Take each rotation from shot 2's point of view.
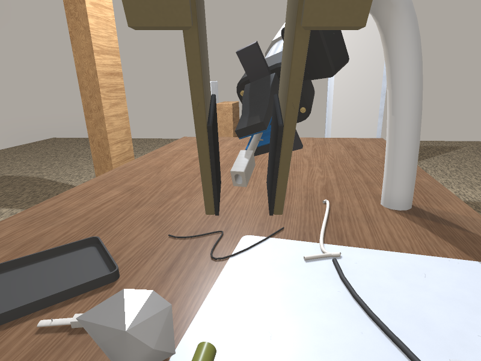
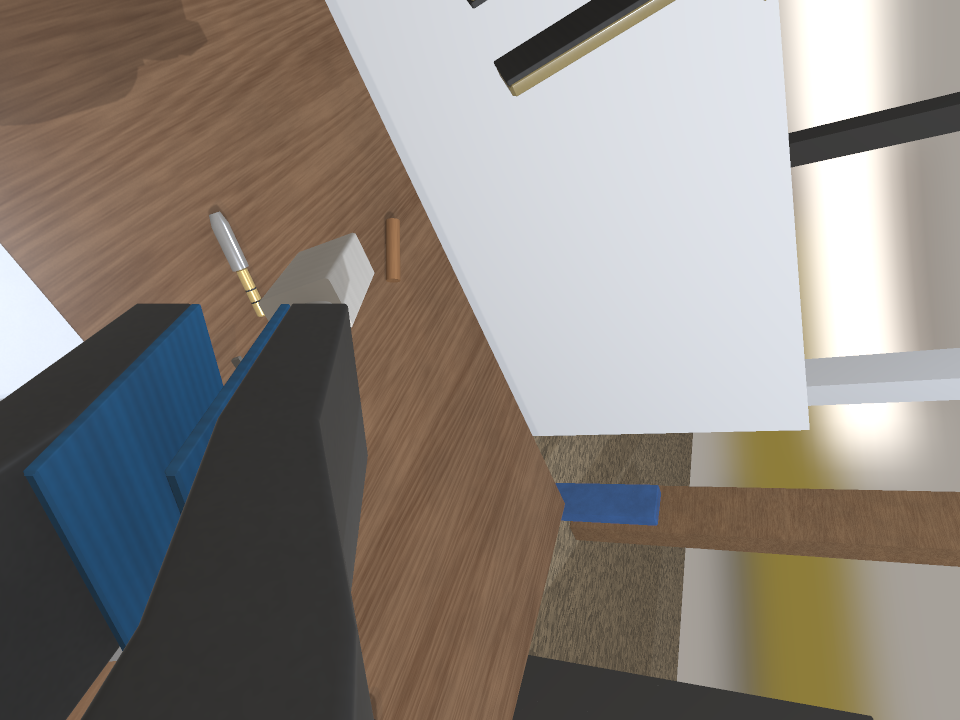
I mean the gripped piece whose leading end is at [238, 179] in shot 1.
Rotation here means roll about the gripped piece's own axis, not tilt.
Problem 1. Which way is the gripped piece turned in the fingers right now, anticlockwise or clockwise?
Anticlockwise
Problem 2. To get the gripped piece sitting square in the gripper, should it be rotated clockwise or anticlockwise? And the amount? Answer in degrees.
Clockwise, 19.7°
